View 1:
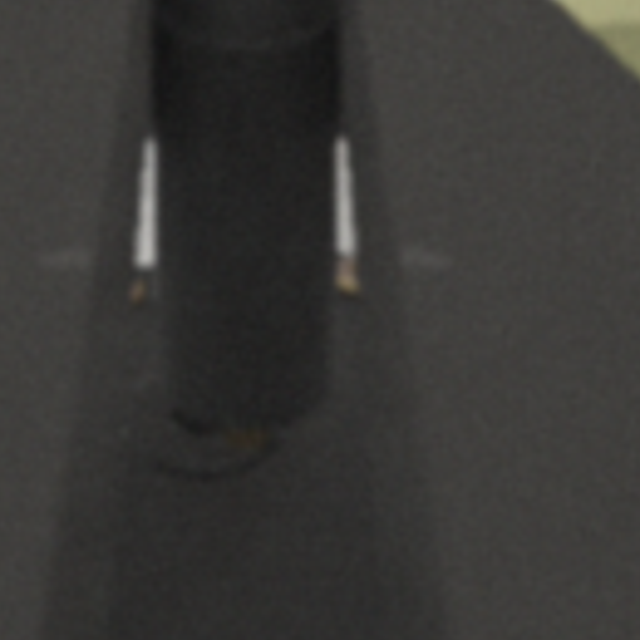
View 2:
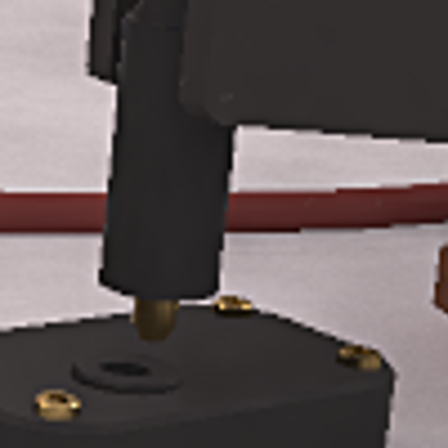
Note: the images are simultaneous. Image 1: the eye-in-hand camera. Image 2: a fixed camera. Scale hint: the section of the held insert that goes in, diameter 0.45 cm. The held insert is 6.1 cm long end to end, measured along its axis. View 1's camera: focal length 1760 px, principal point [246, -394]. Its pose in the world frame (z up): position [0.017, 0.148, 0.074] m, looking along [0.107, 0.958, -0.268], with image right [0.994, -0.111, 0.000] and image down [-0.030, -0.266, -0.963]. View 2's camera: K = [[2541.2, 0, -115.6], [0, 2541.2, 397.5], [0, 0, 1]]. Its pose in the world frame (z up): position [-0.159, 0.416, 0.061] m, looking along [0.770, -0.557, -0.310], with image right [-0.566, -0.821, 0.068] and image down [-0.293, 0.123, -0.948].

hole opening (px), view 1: [204, 407]
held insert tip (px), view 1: [246, 437]
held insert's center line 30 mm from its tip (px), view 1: [246, 41]
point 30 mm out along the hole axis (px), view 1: [201, 27]
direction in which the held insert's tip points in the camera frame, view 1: [0.00, 0.96, 0.27]
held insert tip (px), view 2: [152, 338]
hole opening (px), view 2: [126, 367]
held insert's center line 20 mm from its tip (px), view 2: [172, 148]
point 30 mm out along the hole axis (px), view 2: [156, 74]
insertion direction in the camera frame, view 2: [-0.07, 0.95, 0.31]
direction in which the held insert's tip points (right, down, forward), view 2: [-0.07, 0.95, 0.31]
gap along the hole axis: 1.8 mm
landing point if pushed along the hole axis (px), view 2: [151, 354]
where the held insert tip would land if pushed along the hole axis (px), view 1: [246, 458]
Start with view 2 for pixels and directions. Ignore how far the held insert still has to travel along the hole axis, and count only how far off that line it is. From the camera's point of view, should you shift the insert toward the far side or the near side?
The near side
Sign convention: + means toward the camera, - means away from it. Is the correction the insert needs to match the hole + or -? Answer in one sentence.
The correction is +.
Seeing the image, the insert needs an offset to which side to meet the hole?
The left
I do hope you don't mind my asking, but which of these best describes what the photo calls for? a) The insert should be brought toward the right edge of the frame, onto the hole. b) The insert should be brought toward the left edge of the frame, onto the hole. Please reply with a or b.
b
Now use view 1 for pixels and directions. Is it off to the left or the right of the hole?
right
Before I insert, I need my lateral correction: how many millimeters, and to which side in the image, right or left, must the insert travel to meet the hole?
2.9 mm, left
